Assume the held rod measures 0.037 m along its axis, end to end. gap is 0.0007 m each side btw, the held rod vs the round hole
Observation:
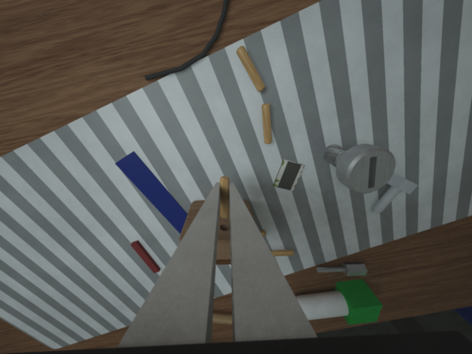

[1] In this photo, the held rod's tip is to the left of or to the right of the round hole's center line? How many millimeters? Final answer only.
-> left, 0.1 mm

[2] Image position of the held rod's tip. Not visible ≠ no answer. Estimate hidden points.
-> (224, 216)

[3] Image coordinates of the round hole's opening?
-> (224, 227)

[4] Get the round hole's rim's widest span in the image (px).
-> 10 px

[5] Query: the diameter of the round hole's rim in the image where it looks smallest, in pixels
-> 7 px

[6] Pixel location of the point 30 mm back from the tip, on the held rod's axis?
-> (224, 184)

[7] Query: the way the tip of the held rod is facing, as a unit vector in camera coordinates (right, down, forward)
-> [-0.02, 0.92, 0.39]

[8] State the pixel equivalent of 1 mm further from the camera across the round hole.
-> 0.7

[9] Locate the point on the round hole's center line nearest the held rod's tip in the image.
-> (224, 216)

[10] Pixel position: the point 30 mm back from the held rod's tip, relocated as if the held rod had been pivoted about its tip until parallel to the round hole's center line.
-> (224, 184)

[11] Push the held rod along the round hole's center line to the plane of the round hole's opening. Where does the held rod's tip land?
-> (224, 227)
